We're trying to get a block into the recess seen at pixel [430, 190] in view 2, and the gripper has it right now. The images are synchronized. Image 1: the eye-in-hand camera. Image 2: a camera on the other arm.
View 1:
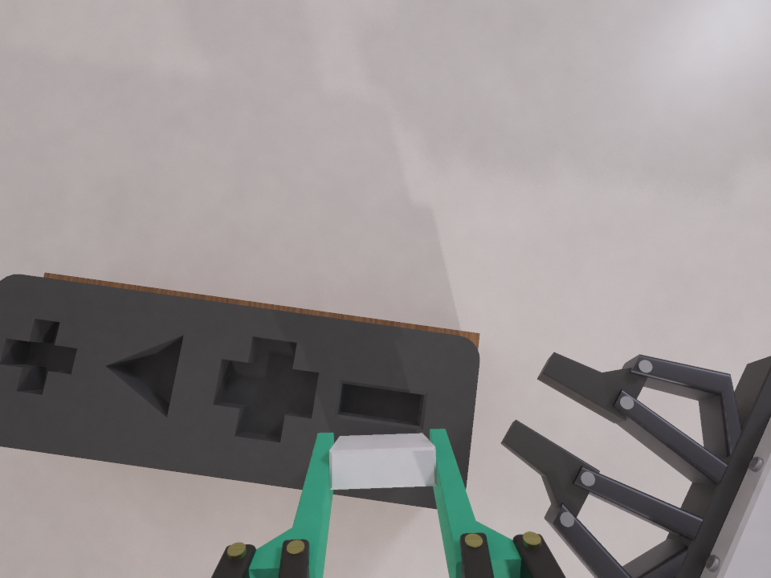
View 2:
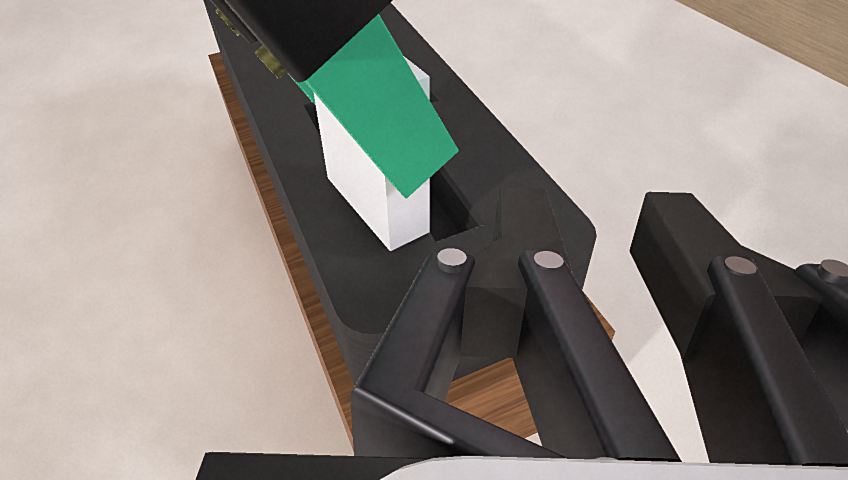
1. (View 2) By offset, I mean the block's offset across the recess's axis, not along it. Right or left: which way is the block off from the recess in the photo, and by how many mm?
Left, 16 mm
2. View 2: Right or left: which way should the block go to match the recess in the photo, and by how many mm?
Right, 16 mm
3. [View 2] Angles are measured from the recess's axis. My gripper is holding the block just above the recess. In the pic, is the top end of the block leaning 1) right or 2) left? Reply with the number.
1
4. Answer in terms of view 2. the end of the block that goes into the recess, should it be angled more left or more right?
right
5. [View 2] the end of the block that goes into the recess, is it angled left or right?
left
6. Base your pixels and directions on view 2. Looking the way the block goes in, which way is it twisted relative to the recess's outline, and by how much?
Counterclockwise, 10°
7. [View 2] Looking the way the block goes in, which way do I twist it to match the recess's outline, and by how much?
Clockwise, 10°
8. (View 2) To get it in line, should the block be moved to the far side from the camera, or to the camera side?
To the far side from the camera, 9 mm.
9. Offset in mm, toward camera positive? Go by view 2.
9 mm
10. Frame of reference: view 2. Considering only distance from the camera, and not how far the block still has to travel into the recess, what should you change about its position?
Move it farther from the camera
